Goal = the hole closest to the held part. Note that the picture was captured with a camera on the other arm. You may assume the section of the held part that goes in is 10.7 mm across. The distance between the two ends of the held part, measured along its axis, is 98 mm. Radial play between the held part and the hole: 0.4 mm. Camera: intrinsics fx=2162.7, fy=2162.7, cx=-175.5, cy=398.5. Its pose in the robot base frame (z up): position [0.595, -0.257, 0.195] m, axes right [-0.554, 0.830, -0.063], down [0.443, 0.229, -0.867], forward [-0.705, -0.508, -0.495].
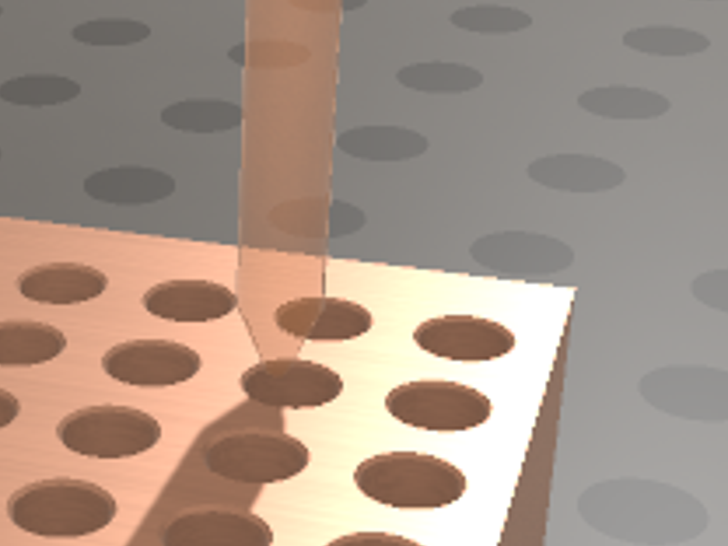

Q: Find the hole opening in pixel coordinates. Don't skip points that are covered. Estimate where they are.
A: (291, 383)
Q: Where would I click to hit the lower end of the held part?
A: (276, 370)
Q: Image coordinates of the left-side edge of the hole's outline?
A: (244, 381)
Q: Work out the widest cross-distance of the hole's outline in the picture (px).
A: 93 px
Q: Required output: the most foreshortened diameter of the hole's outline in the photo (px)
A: 45 px
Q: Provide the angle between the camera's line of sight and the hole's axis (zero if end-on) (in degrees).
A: 61°
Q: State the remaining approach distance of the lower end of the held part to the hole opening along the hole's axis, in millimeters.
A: 1.8 mm
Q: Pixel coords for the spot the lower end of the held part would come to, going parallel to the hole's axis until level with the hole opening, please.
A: (276, 382)
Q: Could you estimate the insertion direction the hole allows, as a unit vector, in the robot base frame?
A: [0.00, 0.00, -1.00]
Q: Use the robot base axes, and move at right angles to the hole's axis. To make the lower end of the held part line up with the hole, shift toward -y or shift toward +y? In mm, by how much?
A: +y, 1.7 mm
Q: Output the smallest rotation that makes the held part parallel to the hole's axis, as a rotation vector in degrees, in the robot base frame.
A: [0, 0, 0]
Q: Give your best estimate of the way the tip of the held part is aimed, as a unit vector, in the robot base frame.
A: [0.00, 0.00, -1.00]
